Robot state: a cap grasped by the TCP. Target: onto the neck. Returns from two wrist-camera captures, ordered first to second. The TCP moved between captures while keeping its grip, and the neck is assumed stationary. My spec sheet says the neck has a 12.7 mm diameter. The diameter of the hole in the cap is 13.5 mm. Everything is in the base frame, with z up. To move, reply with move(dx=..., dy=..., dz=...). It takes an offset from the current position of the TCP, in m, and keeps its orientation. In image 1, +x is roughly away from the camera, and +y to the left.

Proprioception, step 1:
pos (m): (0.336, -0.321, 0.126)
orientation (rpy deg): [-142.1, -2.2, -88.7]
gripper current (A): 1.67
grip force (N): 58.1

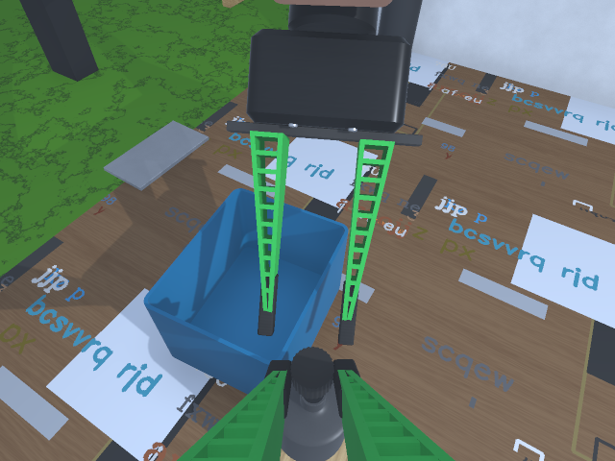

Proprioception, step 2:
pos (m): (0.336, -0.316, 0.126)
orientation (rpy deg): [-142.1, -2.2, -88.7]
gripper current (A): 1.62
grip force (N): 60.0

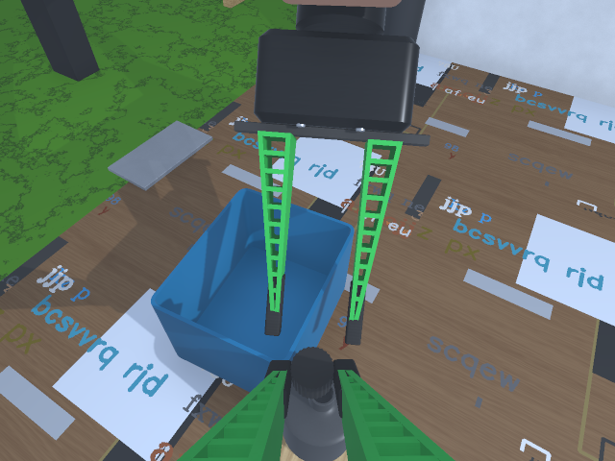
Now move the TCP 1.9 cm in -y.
move(dx=0.000, dy=-0.019, dz=0.000)

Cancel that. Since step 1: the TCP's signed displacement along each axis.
(0.000, 0.005, 0.000)
